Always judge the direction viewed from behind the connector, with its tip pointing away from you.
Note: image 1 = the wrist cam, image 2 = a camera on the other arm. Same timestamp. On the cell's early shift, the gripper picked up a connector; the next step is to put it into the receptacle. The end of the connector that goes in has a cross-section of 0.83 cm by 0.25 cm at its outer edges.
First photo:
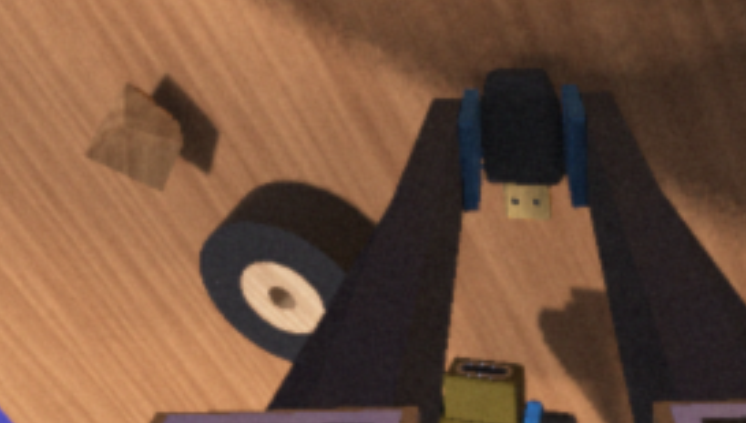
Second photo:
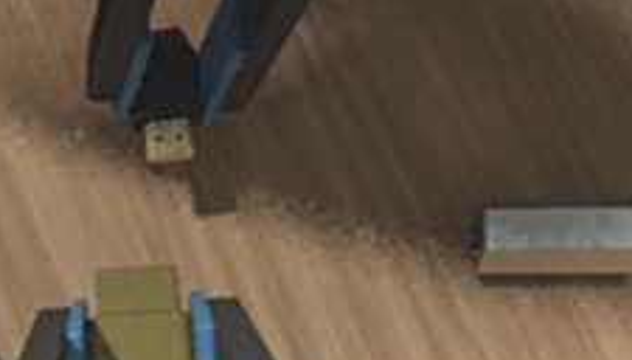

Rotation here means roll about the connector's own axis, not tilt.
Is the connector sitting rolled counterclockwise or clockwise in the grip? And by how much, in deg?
clockwise, 17.2°
